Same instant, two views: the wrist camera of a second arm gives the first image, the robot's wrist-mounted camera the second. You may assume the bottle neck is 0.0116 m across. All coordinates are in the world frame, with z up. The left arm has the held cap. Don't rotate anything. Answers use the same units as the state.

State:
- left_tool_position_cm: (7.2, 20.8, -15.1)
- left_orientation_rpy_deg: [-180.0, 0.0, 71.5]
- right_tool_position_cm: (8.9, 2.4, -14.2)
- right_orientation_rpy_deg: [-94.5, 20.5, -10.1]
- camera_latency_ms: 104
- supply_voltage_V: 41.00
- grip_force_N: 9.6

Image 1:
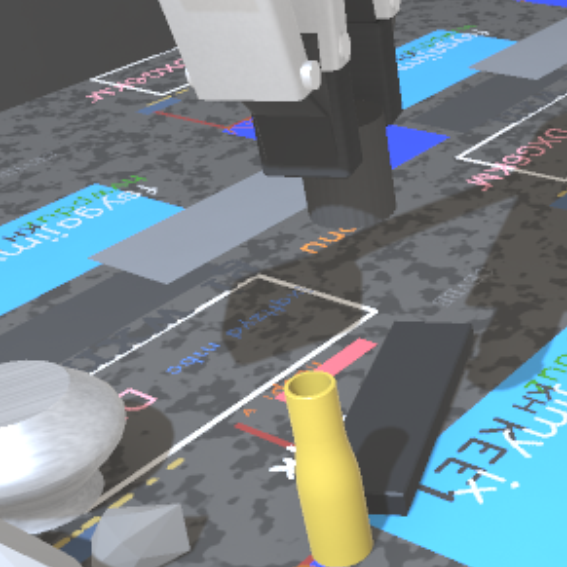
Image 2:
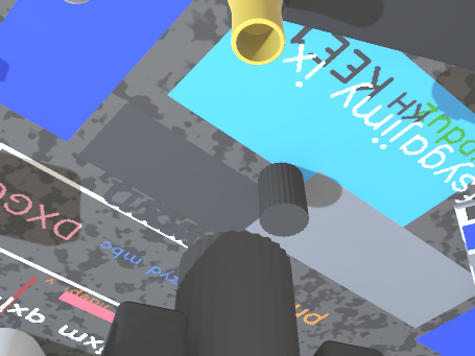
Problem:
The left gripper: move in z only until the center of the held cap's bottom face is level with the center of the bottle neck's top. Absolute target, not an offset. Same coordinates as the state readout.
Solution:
(7.2, 20.8, -19.4)

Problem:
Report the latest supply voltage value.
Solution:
41.00 V

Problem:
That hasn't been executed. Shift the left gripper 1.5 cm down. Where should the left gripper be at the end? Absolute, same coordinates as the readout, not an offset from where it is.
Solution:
(7.2, 20.8, -16.6)
